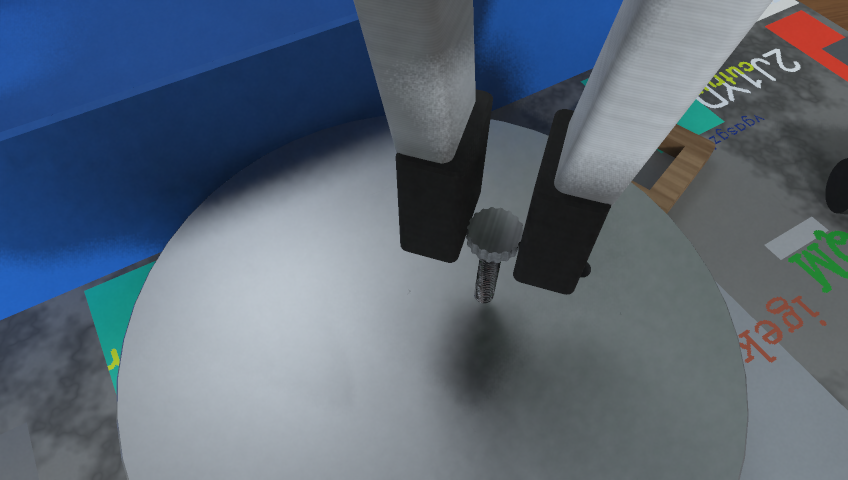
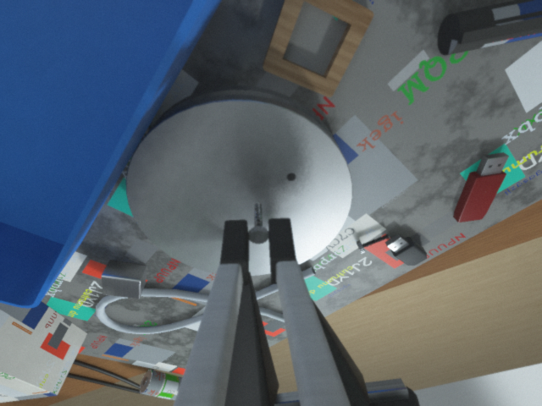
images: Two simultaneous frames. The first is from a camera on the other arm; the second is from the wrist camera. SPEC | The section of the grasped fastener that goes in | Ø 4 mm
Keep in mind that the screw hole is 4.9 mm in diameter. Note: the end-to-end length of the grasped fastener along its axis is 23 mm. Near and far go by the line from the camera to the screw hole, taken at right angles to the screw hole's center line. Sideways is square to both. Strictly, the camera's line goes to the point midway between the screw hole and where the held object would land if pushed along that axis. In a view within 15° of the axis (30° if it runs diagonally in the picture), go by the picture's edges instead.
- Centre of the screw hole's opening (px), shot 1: (579, 267)
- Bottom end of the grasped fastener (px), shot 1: (483, 295)
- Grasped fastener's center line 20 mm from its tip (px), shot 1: (493, 239)
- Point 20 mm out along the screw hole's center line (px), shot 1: (604, 209)
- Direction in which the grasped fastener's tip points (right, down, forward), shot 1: [0.00, 0.55, 0.83]
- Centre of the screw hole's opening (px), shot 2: (291, 177)
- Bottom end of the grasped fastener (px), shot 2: (258, 205)
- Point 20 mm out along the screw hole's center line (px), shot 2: (296, 201)
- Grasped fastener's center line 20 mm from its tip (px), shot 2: (258, 232)
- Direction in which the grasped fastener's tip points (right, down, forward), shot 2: [-0.05, -0.66, 0.75]
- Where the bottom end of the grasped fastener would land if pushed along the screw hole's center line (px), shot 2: (257, 201)
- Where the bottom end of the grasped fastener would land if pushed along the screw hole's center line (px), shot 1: (482, 303)

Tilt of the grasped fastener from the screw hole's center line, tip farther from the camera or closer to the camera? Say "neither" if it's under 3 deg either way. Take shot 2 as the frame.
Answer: neither

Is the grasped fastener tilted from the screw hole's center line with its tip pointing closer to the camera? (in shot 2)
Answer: Yes

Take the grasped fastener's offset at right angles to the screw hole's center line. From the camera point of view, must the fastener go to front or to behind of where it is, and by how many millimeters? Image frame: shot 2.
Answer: To front, 13.4 mm

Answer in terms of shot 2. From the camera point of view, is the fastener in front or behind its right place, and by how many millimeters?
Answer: Behind, 13.4 mm

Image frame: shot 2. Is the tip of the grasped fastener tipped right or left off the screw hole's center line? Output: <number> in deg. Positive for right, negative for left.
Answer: 0
